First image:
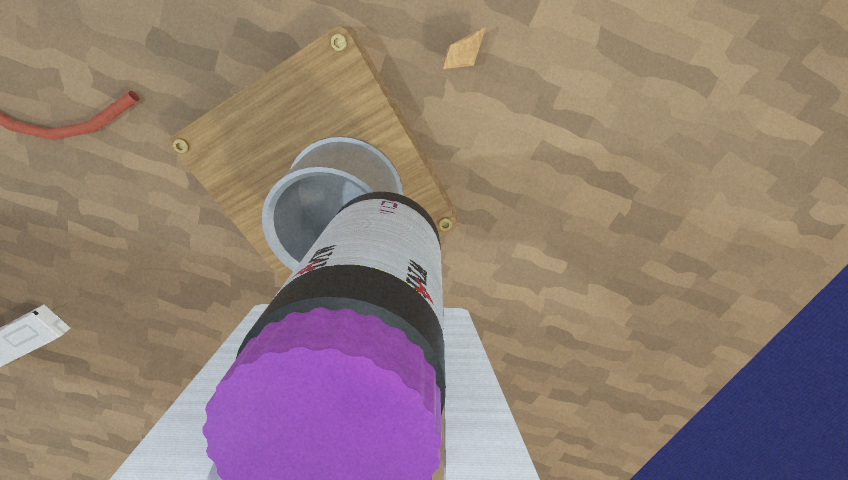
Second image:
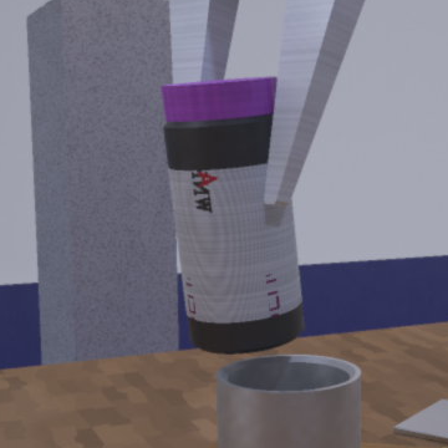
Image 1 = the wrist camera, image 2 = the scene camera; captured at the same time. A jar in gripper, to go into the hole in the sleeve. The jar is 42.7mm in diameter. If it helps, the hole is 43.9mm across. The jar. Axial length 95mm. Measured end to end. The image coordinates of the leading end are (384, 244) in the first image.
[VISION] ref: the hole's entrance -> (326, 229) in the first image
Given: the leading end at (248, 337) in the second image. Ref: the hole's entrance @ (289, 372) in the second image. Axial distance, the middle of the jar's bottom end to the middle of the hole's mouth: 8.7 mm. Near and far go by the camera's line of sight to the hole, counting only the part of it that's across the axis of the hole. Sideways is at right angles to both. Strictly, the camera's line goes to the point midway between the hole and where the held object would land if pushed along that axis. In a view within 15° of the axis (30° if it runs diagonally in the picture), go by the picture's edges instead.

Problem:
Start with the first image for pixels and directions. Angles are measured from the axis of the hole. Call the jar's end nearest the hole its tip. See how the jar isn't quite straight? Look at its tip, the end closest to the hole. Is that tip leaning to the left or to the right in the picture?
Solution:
Right
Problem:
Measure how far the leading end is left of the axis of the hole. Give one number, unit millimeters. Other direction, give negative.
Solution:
-23
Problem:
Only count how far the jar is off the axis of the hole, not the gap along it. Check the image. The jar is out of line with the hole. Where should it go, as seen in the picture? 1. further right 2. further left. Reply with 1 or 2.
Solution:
2
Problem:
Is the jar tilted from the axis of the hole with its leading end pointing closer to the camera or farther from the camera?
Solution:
farther
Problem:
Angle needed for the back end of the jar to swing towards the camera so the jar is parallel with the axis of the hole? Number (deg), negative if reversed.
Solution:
-6.5
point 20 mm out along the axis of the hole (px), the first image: (313, 253)
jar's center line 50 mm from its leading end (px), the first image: (363, 311)
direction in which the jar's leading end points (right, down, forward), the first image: [0.02, -0.35, 0.94]
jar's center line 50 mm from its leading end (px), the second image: (233, 206)
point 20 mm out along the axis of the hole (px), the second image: (289, 317)
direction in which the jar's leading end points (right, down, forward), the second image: [0.07, 0.97, 0.23]
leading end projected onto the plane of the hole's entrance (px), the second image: (248, 359)
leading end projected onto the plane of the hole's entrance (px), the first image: (387, 234)
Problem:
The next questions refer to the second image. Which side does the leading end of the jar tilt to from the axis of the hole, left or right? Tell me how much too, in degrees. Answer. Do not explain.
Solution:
right, 5.4°
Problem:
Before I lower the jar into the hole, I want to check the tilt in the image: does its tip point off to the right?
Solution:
Yes
